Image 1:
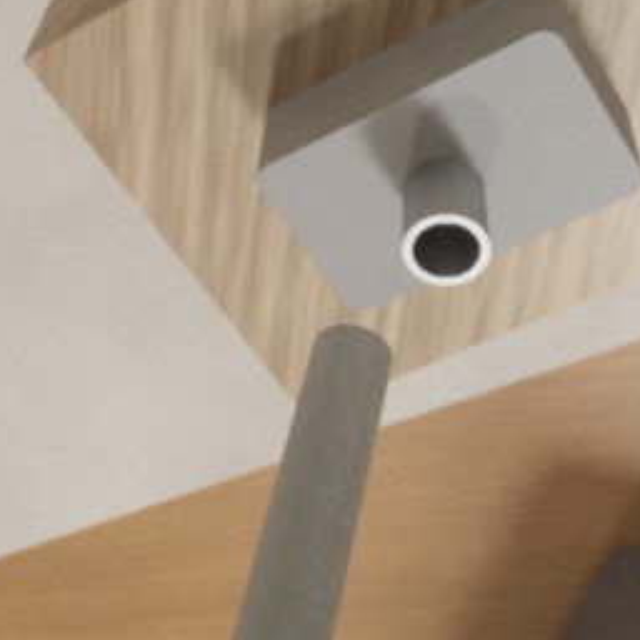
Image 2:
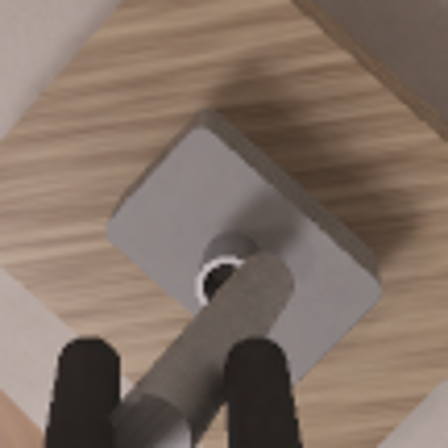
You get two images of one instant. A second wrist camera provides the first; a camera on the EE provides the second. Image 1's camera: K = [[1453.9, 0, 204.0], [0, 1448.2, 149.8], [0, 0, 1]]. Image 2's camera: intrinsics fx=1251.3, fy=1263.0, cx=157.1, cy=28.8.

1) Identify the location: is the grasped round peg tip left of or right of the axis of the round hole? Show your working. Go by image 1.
Tip at (352, 353), round hole at (446, 250)
Gap along the axis ≈ 39.2 mm
Pushed straight in, it lands at (361, 175)
Its miss has a component of 85.2 px left
Scale that way ≈ 7.03 px/mm
Offset = 85.2 / 7.03 = 12.1 mm
=> Left
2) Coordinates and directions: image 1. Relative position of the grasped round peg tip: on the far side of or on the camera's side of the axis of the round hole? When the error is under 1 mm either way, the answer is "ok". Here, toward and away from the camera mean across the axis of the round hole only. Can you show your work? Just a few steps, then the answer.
Image 1: tip at (352, 353), round hole at (446, 250)
Image 2: tip at (264, 282), round hole at (228, 288)
Let g be the gap along the axis, d the offset away from image 1's camera, and s the offset to the right in image 1
s ≈ -12.1 mm
In image 1 it looks 11.9 mm out along the axis: 0.58 g + 0.81 d + 0.04 s = 11.9
In image 2 it looks 5.7 mm across the axis (right is positive): -0.88 d + 0.47 s = 5.7
Solving: g = 39.4 mm, d = -12.9 mm
=> Camera's side
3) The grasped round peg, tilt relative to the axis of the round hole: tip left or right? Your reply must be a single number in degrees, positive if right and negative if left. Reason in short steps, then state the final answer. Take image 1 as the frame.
Tip at (352, 353)
30 mm back along its center line: (302, 558)
If it were straight, that would be at (343, 542)
The difference has a component of 42.8 px left
At about 9.76 px/mm, that's 42.8 / 9.76 = 4.4 mm
Its tail end leans asin(4.4 / 30) = 8° that way, so its tip points right
=> 8
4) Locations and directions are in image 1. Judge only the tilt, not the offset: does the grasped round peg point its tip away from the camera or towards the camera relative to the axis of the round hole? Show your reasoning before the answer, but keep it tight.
If it were straight, the grasped round peg would be seen about 40° from end-on
It's seen about 47° from end-on
Its tail end leans 47 - 40 = 7° away from the camera, so its tip points towards the camera
=> Towards
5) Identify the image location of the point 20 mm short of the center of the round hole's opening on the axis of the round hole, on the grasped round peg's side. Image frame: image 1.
(449, 337)
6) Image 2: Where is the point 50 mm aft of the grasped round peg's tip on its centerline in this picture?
(193, 378)
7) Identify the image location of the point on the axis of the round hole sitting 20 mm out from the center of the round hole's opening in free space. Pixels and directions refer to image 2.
(221, 327)
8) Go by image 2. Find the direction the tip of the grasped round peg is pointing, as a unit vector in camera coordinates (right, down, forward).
[0.26, -0.04, 0.96]
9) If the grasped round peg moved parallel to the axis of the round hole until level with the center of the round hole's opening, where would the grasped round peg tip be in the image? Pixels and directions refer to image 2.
(271, 211)
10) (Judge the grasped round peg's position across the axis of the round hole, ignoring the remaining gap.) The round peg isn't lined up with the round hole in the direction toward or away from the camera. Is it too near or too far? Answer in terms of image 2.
Too near
